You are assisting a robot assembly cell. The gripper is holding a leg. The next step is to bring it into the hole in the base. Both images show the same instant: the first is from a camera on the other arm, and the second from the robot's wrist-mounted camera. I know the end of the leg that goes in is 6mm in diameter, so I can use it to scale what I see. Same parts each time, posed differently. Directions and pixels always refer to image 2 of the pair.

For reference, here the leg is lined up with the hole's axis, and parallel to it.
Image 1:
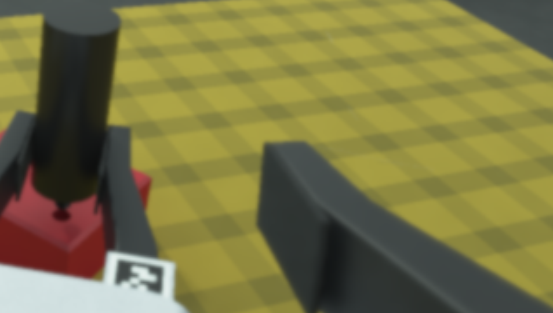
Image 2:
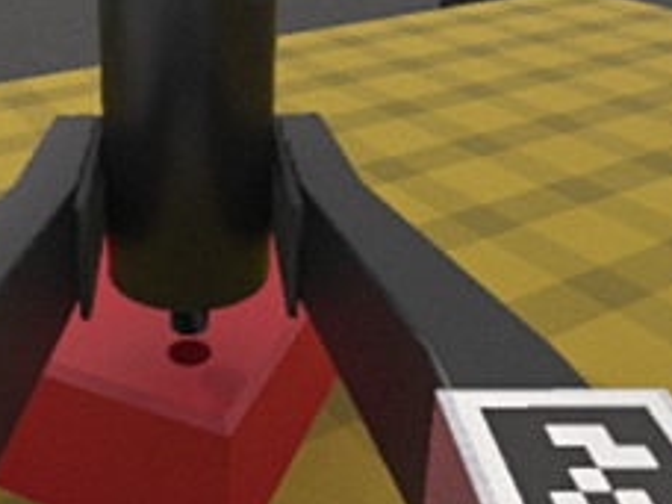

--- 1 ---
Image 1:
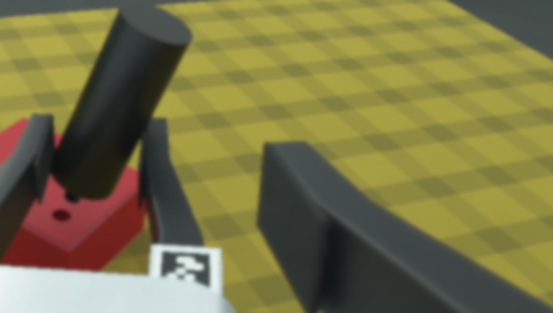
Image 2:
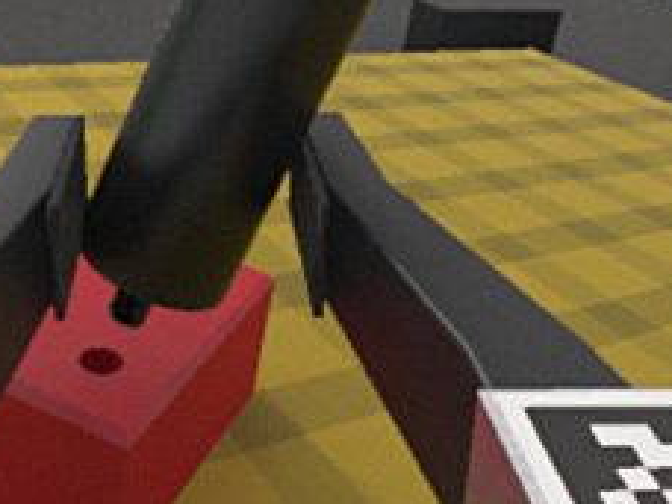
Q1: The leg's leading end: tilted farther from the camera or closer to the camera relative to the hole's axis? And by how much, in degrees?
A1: Closer, 1°
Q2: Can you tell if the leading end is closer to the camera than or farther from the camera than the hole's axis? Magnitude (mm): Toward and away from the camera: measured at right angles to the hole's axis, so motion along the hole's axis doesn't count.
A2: Closer, 1 mm
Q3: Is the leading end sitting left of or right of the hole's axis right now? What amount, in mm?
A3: Right, 3 mm
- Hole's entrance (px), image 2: x=100, y=360

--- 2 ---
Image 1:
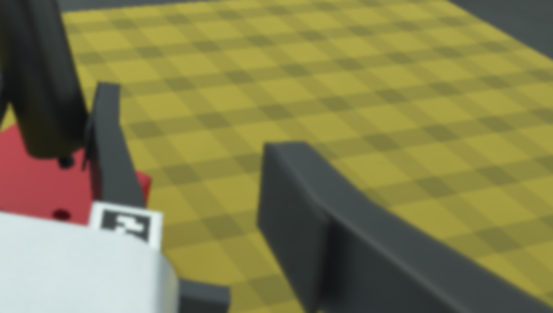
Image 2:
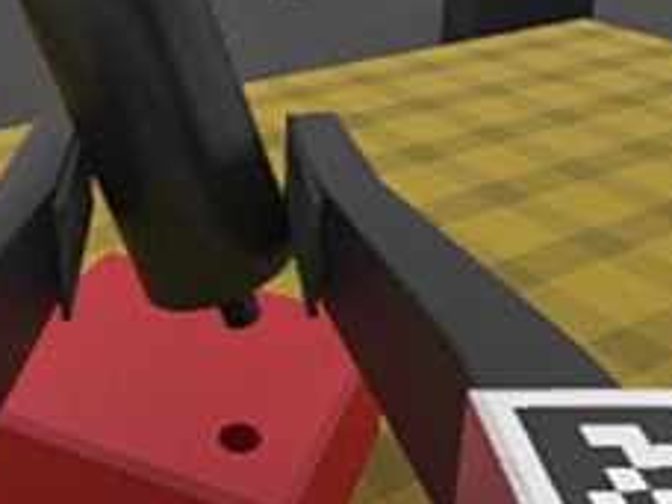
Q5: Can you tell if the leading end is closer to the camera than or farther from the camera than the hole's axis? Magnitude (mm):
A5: 0 mm
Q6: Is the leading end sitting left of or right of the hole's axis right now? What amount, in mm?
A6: 0 mm
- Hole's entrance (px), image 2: x=239, y=437

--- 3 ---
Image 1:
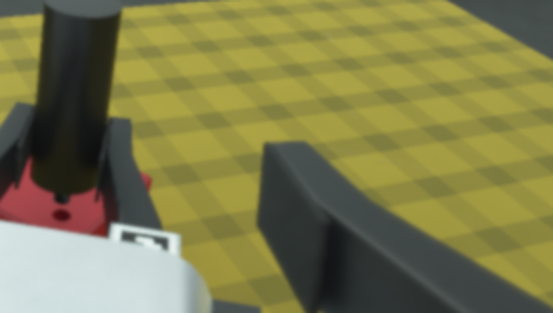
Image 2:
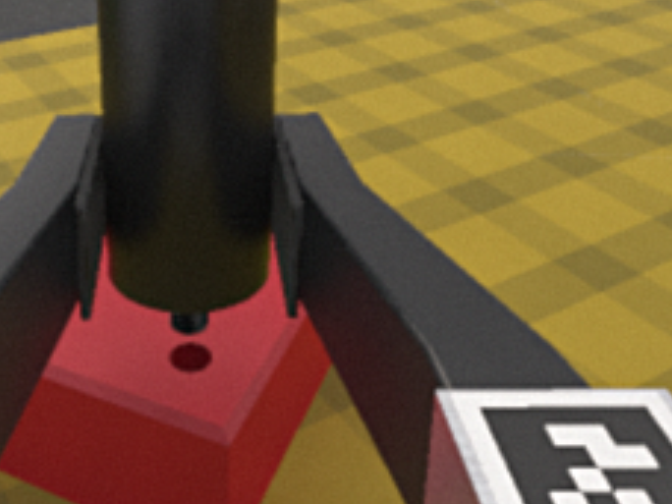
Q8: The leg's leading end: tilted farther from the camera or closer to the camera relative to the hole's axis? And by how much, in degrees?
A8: Closer, 4°
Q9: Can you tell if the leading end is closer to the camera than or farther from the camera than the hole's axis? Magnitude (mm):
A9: Closer, 3 mm
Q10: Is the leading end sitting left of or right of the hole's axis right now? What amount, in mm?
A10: 0 mm
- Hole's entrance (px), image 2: x=190, y=357

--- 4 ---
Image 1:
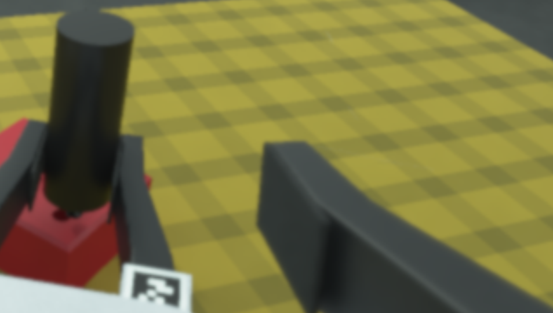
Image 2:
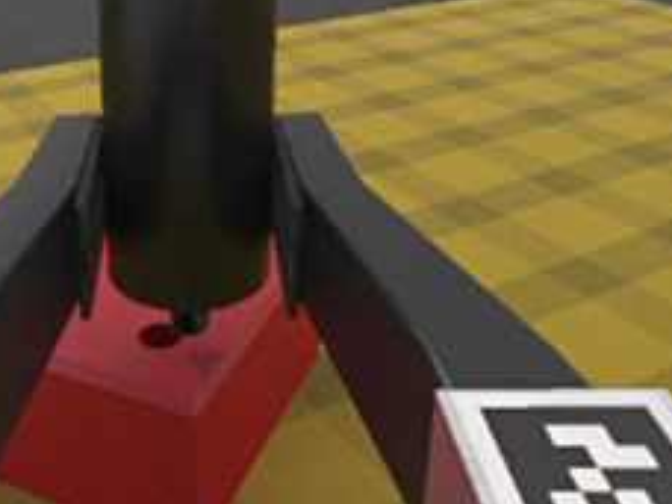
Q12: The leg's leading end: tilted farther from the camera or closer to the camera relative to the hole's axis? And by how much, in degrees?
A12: 0°
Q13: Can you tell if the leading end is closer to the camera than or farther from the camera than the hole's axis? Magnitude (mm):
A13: Closer, 2 mm
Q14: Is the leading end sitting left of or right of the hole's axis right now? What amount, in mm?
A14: Right, 4 mm
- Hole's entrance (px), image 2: x=159, y=335
